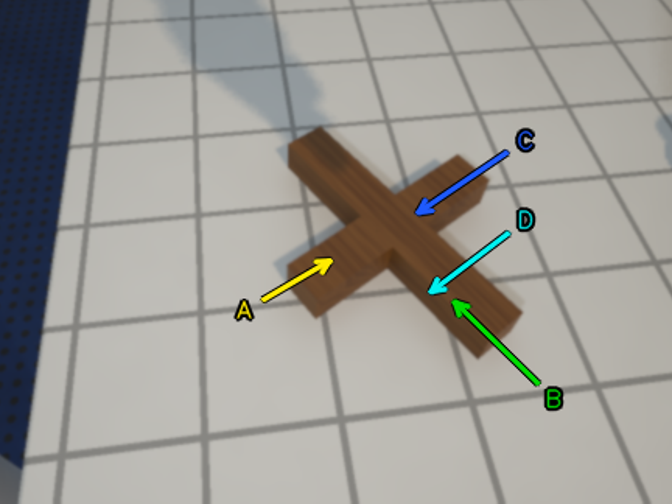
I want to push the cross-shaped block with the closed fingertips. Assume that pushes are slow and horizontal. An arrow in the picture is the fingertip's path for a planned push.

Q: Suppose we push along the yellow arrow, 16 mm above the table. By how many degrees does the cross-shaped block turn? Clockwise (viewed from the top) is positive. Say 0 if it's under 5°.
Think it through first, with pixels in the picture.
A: The push goes from [263, 299] to [329, 260].
In the picture, it goes mostly right.
The center of mass is at [391, 231]. Projected to the push's height, it's at [392, 224].
The push's line passes through the center of mass.
Pushing right, through the center of mass, slides it with almost no turn.
Answer: 0
